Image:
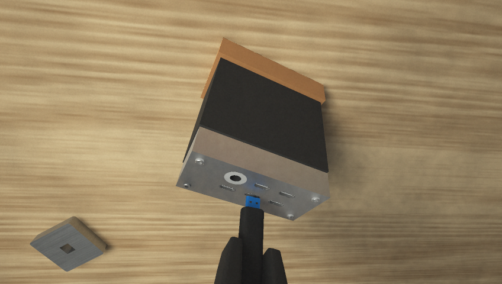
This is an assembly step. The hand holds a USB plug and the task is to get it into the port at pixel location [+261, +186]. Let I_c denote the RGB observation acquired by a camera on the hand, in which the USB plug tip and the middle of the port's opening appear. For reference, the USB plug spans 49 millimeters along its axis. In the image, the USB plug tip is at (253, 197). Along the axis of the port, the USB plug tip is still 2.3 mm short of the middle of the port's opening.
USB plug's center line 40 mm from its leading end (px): (248, 279)
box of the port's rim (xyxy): [254, 183, 269, 189]
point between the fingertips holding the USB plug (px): (251, 250)
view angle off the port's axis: 60 deg
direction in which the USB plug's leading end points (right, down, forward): [0.06, -0.82, 0.57]
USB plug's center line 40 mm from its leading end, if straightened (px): (244, 277)
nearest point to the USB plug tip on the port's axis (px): (261, 190)
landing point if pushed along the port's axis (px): (253, 193)

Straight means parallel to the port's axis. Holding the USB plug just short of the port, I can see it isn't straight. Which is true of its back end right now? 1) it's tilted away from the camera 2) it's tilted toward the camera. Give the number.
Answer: 1

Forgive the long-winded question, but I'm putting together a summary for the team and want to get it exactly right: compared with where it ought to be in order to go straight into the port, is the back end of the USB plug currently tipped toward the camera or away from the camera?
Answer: Away

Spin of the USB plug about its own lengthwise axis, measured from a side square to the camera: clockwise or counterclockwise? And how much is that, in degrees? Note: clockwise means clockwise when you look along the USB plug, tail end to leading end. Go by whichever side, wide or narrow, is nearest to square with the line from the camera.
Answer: Can't tell exactly from this view: probably between 47 deg clockwise and 18 deg clockwise. A closer look or another angle would help.

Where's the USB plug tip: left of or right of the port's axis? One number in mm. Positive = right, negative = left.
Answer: -4.2

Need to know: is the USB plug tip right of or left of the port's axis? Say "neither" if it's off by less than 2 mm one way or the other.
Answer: left

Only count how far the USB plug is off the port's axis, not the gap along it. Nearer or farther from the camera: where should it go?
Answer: nearer

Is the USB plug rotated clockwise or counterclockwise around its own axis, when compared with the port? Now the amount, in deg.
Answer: Unclear from this view: somewhere between 16 deg clockwise and 14 deg counterclockwise. I'd look again from closer, or from another side.

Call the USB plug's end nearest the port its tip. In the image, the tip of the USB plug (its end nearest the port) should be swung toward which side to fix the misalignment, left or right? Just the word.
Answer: right

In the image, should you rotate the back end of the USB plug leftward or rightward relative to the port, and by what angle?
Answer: Leftward, 2°
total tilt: 6 deg
